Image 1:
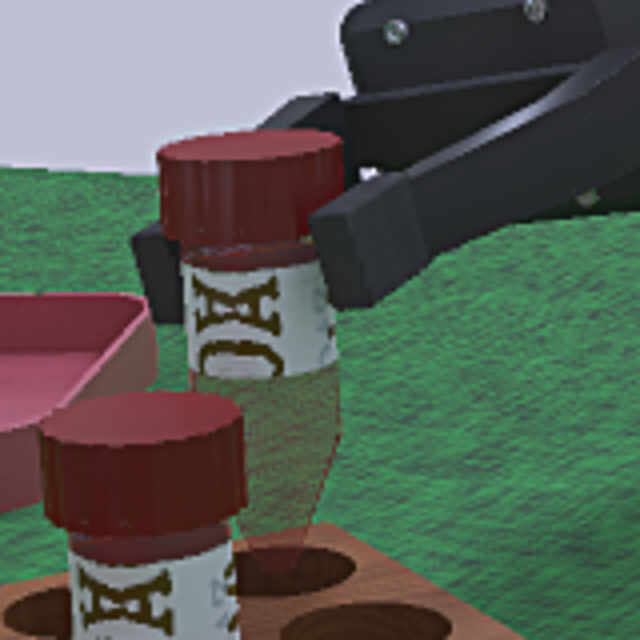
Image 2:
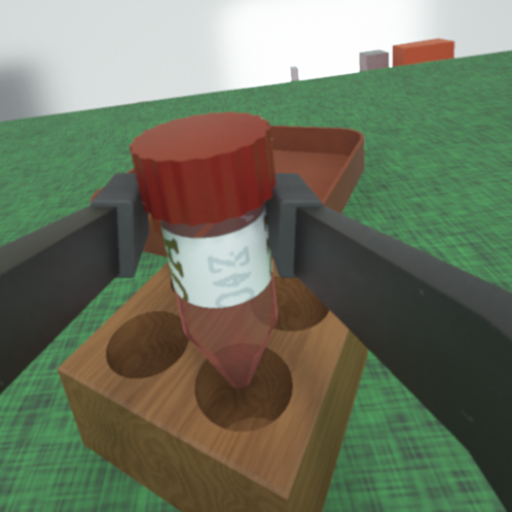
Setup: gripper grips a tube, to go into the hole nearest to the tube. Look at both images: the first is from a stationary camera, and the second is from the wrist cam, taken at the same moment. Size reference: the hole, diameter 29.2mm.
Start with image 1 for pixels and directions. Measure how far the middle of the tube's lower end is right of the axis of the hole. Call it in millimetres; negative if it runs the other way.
0

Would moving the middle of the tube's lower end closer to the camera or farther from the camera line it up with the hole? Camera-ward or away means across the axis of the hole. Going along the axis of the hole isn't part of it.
Farther

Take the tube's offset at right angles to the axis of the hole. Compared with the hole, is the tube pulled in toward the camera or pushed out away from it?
Pulled in
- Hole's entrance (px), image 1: (276, 571)
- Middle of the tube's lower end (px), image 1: (277, 565)
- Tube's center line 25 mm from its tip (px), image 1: (268, 430)
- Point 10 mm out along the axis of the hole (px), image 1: (272, 517)
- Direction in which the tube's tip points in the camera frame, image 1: [0.07, 0.99, 0.09]
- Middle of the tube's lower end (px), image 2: (240, 378)
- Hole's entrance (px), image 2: (243, 382)
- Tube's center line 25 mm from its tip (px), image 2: (228, 310)
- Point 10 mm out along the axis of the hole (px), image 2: (239, 356)
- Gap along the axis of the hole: 1 mm
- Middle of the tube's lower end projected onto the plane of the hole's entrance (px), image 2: (240, 381)
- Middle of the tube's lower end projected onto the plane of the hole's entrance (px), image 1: (277, 572)

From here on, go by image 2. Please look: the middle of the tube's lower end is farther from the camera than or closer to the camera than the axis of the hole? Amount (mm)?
1 mm farther
